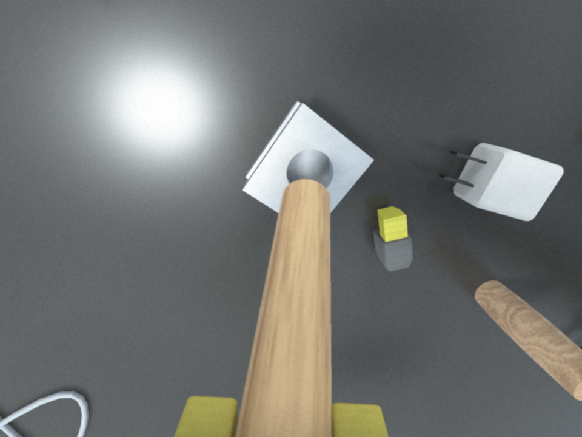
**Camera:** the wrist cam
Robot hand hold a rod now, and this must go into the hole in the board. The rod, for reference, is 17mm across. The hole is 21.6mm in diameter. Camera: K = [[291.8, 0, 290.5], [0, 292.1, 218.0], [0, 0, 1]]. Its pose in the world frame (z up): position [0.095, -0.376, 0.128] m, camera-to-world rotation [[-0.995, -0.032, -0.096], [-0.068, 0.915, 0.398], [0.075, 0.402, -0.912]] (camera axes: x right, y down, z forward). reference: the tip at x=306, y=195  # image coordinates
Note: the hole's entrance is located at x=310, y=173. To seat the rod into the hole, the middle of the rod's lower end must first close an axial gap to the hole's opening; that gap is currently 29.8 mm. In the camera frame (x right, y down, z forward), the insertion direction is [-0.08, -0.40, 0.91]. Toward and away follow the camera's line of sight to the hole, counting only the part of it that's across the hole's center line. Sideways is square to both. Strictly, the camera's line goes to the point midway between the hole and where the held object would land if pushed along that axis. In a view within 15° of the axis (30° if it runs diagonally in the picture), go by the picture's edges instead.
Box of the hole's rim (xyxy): [286, 149, 333, 195]
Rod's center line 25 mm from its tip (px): x=301, y=246
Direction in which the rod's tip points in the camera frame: [0.10, -0.66, 0.75]
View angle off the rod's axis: 37°
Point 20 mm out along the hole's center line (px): x=317, y=186
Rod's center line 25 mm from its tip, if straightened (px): x=317, y=225
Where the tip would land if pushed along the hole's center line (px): x=298, y=174
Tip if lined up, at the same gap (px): x=321, y=194
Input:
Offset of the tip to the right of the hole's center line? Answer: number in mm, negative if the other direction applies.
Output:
-5.1
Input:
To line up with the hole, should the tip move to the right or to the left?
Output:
Right
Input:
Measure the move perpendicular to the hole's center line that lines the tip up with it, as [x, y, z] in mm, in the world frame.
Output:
[-5.5, -0.6, 0.0]
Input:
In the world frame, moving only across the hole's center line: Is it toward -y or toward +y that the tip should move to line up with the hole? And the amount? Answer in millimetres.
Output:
0.6 mm -y
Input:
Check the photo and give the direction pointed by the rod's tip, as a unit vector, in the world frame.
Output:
[-0.15, -0.31, -0.94]
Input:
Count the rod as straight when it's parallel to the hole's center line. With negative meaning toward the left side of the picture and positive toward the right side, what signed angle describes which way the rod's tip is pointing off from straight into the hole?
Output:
+16°
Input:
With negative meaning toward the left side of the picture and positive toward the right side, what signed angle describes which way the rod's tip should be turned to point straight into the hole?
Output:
-16°
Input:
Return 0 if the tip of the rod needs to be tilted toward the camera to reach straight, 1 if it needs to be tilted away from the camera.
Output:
1
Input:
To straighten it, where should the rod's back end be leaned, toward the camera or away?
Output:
It should be leaned toward the camera.
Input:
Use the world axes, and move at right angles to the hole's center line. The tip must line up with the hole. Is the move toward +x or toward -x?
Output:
-x
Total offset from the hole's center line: 5.5 mm
